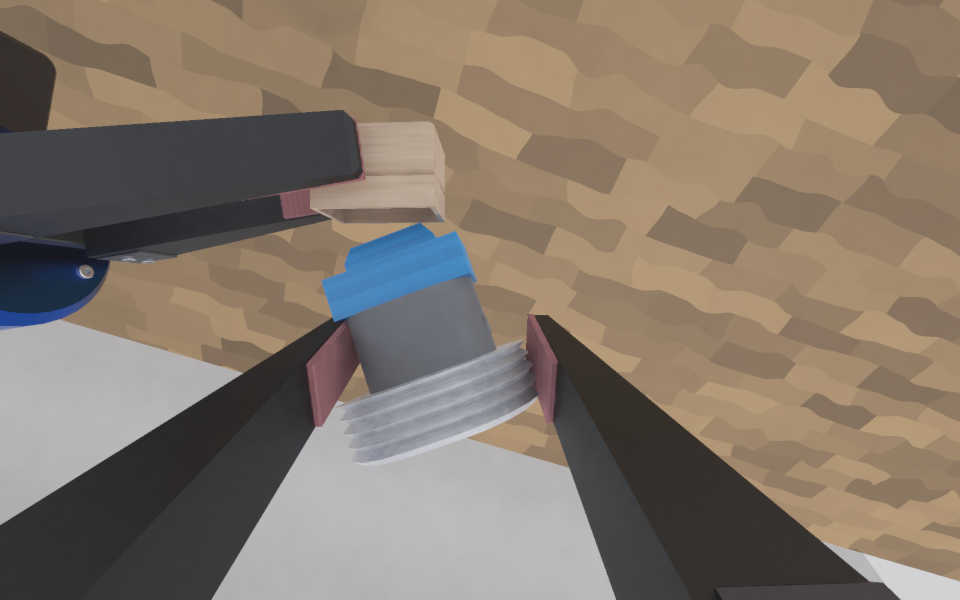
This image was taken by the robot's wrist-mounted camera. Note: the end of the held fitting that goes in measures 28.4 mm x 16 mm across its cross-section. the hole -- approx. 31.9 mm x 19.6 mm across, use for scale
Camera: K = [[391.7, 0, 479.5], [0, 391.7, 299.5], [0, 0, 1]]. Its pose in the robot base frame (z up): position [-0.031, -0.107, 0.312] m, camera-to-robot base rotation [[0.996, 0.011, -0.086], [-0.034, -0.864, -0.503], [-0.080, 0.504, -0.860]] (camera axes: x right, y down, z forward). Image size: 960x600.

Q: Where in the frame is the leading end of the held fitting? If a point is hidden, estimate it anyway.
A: [391, 240]

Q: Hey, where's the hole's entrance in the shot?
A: [383, 216]

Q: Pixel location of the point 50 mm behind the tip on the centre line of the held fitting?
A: [441, 390]

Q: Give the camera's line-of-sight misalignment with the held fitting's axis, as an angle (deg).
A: 72 deg

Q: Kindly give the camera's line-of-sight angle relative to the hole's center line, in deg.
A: 78 deg

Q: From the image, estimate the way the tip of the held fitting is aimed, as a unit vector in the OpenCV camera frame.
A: [-0.33, -0.94, 0.10]

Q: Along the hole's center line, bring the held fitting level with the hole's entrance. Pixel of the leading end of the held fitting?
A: [391, 220]

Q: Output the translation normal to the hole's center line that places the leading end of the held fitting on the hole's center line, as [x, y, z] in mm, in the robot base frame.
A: [-0.2, 3.5, 6.1]

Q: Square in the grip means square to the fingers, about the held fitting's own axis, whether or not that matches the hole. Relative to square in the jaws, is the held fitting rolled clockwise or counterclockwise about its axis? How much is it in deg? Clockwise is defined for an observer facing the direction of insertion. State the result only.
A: Counterclockwise, 7 deg

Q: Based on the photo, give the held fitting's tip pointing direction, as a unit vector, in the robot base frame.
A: [-0.35, 0.77, -0.53]

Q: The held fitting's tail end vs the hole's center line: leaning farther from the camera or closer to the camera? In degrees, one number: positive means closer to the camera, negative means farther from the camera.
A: 10

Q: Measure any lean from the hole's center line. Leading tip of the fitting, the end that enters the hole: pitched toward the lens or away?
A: Away

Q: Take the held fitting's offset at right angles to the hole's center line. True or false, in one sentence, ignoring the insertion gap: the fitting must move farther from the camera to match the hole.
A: False, it must not move farther from the camera.

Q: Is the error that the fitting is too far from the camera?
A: Yes

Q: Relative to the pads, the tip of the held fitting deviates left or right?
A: Left

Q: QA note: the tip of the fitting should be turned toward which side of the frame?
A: Right

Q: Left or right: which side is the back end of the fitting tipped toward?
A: Right

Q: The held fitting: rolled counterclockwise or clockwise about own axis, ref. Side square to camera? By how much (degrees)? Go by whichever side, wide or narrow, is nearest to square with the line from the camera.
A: Counterclockwise, 12 deg

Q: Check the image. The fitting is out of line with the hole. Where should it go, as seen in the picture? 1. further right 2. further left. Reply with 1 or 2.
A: 2

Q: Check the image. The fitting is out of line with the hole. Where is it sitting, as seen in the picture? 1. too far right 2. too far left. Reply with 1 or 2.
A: 1

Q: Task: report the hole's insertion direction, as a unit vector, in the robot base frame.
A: [-0.02, 0.86, -0.50]

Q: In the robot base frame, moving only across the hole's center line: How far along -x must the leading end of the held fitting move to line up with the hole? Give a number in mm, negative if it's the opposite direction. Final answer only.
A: 0.2
